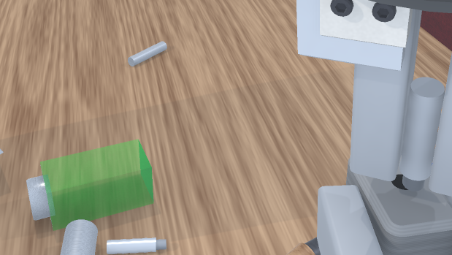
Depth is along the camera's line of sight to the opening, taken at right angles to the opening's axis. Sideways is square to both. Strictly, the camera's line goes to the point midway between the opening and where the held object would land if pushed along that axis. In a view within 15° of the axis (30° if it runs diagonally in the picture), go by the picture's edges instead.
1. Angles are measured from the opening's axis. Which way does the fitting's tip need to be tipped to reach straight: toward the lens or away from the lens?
Toward the lens, by 9°.
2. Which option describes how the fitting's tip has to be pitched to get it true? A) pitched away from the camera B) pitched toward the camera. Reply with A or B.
B
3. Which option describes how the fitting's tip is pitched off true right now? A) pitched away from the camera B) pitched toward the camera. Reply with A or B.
A
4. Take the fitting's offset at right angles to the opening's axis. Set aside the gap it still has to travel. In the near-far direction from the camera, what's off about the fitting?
It's too near the camera.
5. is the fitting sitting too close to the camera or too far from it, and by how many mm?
too close to the camera, 1.9 mm
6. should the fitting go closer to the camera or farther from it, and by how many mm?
farther from the camera, 1.9 mm
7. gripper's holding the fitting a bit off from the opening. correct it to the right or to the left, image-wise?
to the left
